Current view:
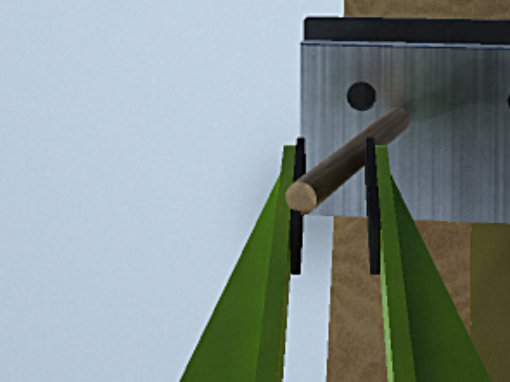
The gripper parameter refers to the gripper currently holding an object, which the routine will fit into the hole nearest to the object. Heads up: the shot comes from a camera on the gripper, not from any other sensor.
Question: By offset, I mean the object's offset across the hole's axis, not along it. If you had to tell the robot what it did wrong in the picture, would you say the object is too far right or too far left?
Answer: I'd say it's too far right.

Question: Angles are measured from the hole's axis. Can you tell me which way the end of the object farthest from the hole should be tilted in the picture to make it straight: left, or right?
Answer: Right

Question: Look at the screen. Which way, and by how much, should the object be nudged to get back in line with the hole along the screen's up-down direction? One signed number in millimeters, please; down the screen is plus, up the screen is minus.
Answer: -3.9 mm

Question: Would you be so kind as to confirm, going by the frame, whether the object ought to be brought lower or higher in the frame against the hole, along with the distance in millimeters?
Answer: Higher, 3.9 mm
